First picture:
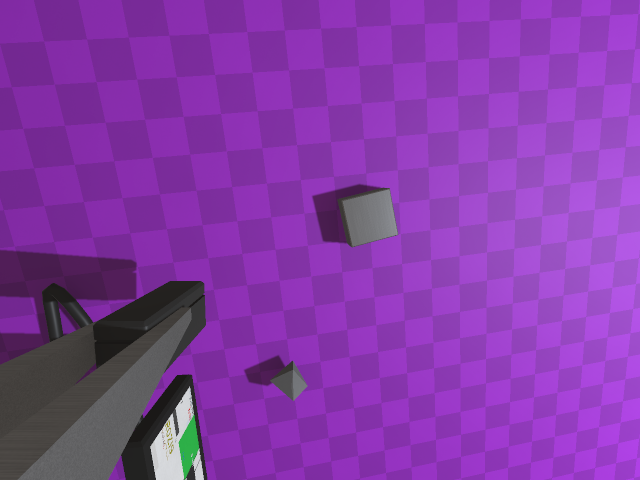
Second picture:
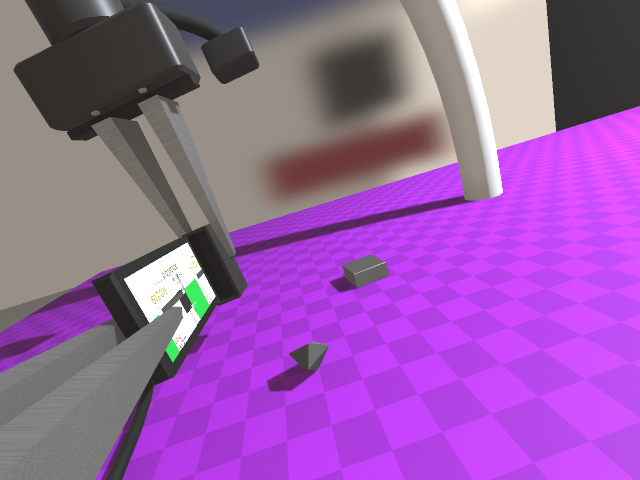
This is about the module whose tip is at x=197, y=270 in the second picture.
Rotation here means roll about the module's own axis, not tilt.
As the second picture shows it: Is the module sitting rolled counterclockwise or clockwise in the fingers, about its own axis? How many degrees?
23° counterclockwise
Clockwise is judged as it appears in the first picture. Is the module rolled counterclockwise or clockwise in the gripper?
Clockwise
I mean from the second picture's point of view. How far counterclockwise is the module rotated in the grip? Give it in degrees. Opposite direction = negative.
23
